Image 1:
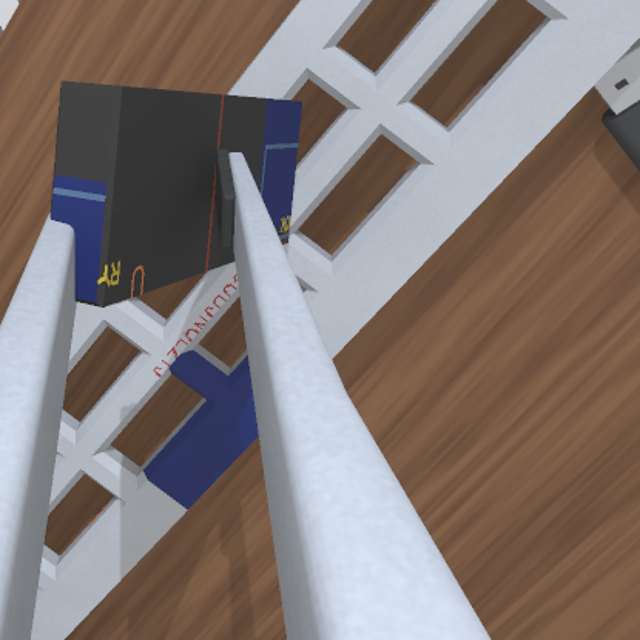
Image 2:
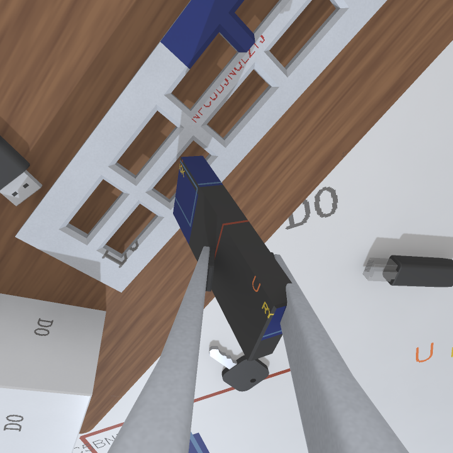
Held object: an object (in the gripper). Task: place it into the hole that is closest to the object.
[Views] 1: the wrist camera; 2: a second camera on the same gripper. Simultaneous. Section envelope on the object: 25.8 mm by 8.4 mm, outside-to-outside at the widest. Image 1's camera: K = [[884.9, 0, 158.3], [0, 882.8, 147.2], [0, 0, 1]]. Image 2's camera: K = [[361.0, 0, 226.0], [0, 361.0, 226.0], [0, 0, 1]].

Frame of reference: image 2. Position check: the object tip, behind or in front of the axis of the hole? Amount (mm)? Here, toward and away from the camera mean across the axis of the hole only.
0 mm
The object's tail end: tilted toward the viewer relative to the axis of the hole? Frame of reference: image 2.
No
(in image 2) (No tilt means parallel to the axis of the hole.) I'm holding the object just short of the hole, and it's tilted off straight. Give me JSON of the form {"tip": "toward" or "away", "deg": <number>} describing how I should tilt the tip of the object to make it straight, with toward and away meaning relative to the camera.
{"tip": "away", "deg": 17}
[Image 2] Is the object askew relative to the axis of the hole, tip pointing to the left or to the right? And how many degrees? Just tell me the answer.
13° left
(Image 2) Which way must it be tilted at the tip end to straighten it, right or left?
right
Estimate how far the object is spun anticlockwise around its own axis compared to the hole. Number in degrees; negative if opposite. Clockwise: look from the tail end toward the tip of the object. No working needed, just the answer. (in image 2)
+35
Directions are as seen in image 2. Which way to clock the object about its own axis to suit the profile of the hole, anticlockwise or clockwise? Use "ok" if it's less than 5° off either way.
Clockwise
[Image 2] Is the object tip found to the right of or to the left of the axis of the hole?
Right
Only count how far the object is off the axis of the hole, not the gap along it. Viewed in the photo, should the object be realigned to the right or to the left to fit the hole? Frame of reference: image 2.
Left
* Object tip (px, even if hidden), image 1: [274, 169]
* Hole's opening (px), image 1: [284, 148]
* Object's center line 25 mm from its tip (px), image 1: [220, 176]
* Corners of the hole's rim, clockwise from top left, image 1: [308, 80], [348, 110], [261, 213], [223, 184]
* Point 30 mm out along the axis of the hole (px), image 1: [274, 199]
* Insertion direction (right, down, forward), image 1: [0.19, -0.27, 0.94]
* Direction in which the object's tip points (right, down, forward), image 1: [0.46, -0.02, 0.89]
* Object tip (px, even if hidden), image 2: [186, 185]
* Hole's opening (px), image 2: [181, 174]
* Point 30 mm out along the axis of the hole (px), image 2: [187, 206]
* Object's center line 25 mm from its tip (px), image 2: [212, 228]
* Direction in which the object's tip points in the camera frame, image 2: [-0.42, -0.66, 0.63]
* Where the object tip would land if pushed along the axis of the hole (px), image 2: [184, 173]
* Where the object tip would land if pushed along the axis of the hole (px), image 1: [278, 150]
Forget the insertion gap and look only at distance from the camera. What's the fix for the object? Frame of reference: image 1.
Move it toward the camera.
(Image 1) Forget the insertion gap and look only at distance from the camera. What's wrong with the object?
Too far from the camera.
